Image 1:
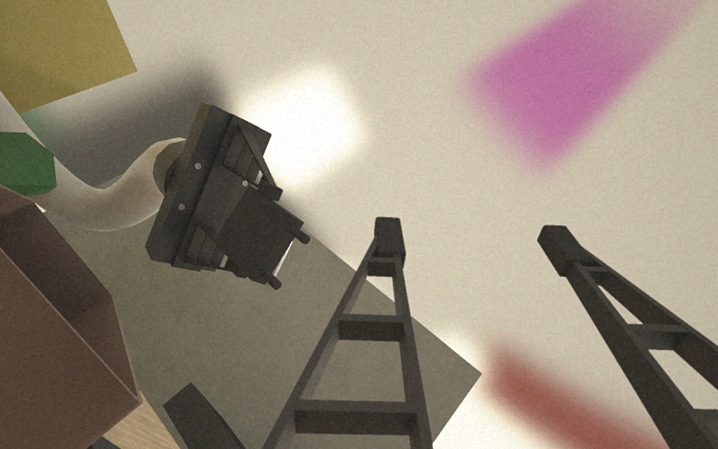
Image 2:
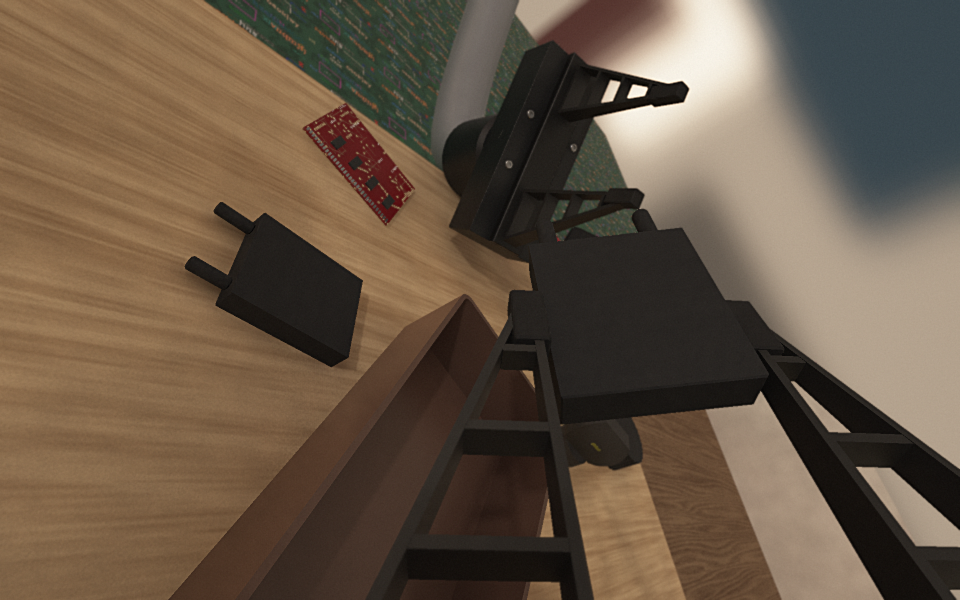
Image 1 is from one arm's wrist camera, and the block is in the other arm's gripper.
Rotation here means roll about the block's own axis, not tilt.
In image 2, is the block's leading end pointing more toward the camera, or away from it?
away
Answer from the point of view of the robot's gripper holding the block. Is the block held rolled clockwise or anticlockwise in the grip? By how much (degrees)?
anticlockwise, 9°
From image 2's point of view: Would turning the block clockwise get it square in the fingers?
yes
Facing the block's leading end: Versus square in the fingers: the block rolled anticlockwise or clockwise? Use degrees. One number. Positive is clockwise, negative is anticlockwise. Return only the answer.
9
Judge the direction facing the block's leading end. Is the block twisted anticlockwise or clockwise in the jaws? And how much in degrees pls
clockwise, 9°
